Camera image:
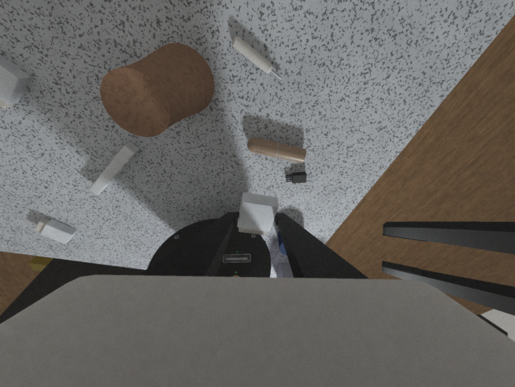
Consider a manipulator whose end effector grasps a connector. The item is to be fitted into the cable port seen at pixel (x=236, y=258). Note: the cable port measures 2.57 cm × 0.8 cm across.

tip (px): x=252, y=230
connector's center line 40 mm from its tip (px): x=260, y=200
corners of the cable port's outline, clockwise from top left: x=223, y=254, x=250, y=254, x=250, y=261, x=222, y=262
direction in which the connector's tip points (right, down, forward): [-0.19, 0.73, 0.66]
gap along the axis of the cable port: 24.5 mm
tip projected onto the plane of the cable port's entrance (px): x=252, y=246

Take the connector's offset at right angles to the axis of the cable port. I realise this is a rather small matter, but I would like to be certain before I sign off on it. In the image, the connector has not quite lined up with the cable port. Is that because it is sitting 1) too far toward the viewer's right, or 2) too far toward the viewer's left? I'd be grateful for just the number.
1

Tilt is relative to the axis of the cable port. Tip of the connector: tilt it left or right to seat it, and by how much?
Right by 8.9°

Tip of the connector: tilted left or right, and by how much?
Left by 8.9°

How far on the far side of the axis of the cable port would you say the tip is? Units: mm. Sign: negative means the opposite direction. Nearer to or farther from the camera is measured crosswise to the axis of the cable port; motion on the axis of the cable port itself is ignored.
12.5

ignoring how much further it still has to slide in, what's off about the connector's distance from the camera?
it's too far

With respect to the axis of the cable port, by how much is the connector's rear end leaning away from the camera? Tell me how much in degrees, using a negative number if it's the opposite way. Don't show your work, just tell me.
-5.6

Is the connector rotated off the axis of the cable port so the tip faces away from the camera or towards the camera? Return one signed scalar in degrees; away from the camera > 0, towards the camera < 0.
5.6

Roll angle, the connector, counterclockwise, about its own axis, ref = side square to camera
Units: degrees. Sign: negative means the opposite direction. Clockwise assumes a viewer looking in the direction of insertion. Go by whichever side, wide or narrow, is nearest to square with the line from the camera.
10.0
